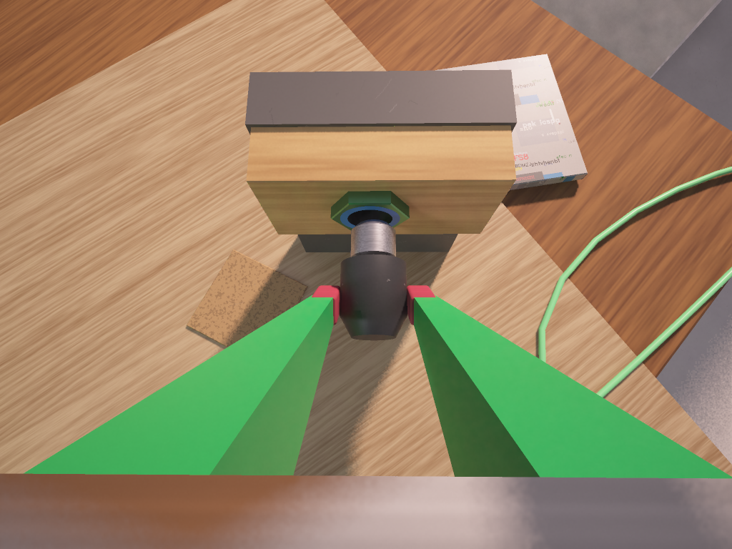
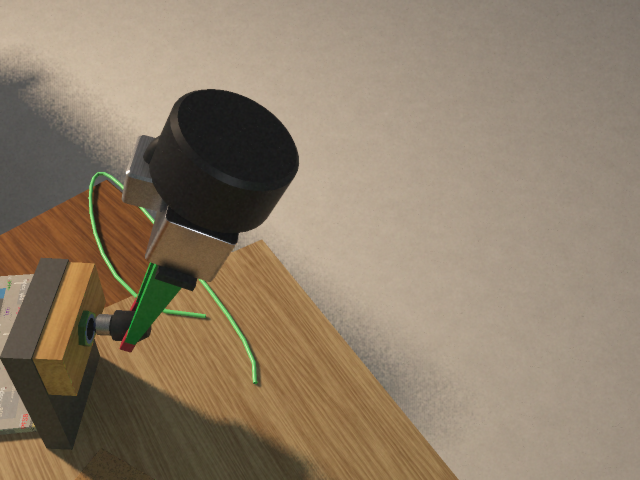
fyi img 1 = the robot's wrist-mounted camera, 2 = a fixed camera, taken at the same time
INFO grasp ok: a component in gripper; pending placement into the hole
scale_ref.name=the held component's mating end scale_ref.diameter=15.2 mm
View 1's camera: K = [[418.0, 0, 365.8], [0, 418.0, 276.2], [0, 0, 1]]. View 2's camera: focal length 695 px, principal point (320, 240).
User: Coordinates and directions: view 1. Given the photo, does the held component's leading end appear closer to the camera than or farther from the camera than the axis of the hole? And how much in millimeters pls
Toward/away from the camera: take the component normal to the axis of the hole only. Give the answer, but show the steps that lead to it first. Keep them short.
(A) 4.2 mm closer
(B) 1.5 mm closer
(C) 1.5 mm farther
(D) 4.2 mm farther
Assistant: View 1: tip at (373, 225), hole at (370, 219)
View 2: tip at (95, 324), hole at (90, 328)
Let g be the gap along the axis, d the offset away from view 1's camera, and s the offset to the right in view 1
s ≈ 1.2 mm
In view 1 it looks 2.2 mm out along the axis: 0.92 g + 0.4 d = 2.2
In view 2 it looks -3.4 mm across the axis (down is positive): 0.58 d - 0.81 s = -3.4
Solving: g = 4.2 mm, d = -4.2 mm
Answer: A
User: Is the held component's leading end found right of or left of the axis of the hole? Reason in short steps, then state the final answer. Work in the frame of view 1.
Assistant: Tip at (373, 225), hole at (370, 219)
Gap along the axis ≈ 4.3 mm
Pushed straight in, it lands at (373, 214)
Its miss has a component of 3.3 px right
Scale that way ≈ 2.86 px/mm
Offset = 3.3 / 2.86 = 1.2 mm
Answer: Right
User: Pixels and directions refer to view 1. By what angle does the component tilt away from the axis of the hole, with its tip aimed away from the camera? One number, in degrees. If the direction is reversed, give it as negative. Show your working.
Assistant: Tip at (373, 225)
30 mm back along its center line: (373, 312)
If it were straight, that would be at (373, 312)
The difference has a component of 0.0 px closer to the camera
At about 0.58 px/mm, that's 0.0 / 0.58 = 0.0 mm
Its back end leans asin(0.0 / 30) = 0° that way
Answer: 0
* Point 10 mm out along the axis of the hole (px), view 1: (369, 245)
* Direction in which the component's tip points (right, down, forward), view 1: [0.00, -0.96, 0.27]
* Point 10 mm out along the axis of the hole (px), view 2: (104, 329)
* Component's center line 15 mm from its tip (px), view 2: (116, 325)
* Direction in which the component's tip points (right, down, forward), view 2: [-1.00, -0.05, -0.01]
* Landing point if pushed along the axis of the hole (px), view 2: (89, 323)
